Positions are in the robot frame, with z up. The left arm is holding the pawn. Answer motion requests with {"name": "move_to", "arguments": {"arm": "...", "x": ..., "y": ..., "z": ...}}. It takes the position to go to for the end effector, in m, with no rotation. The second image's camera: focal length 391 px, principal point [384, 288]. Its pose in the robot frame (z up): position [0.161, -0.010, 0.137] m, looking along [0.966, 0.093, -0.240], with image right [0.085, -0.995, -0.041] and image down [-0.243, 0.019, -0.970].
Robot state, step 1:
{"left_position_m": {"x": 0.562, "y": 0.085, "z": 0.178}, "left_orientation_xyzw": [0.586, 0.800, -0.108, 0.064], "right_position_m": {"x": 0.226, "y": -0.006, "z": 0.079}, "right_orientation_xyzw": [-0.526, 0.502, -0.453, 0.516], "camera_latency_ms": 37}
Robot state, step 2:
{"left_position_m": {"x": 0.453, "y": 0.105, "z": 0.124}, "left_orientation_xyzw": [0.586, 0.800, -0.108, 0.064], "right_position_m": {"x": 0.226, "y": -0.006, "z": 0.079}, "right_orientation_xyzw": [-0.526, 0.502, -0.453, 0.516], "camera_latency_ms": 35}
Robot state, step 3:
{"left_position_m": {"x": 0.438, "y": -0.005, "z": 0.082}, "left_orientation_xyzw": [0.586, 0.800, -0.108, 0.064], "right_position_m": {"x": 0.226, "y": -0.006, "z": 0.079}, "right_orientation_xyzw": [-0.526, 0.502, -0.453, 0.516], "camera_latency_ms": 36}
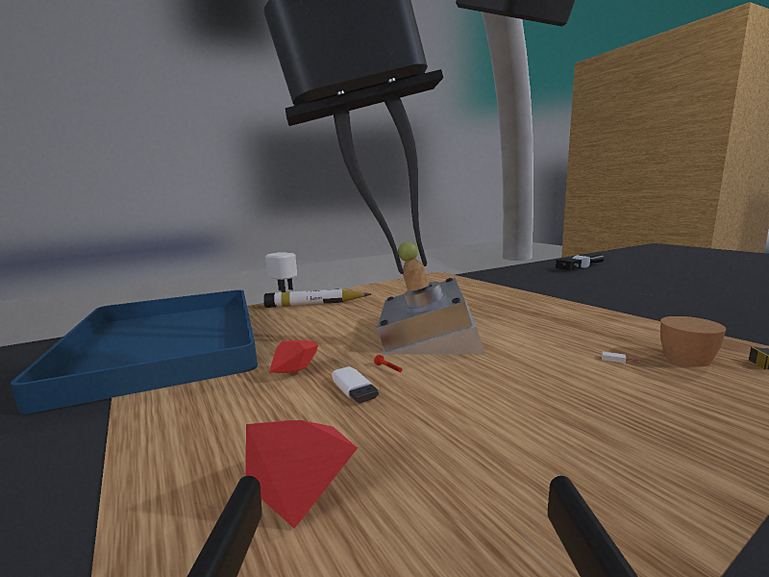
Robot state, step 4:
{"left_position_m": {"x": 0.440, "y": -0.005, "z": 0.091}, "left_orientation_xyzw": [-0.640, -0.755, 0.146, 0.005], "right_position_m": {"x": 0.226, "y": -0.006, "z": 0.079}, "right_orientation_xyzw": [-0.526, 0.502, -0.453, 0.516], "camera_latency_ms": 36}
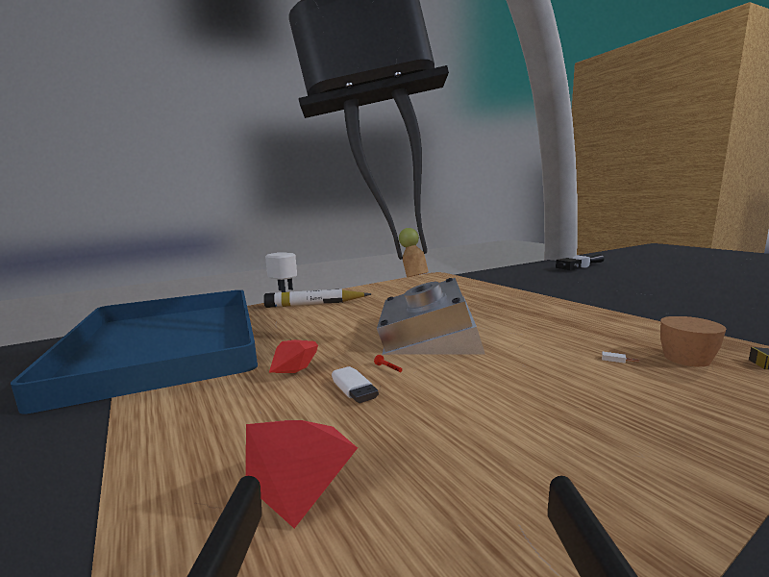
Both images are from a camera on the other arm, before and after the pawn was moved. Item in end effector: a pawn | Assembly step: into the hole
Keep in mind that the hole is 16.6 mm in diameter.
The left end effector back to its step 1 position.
{"name": "move_to", "arguments": {"arm": "left", "x": 0.562, "y": 0.085, "z": 0.178}}

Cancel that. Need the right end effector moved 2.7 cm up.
{"name": "move_to", "arguments": {"arm": "right", "x": 0.226, "y": -0.006, "z": 0.106}}
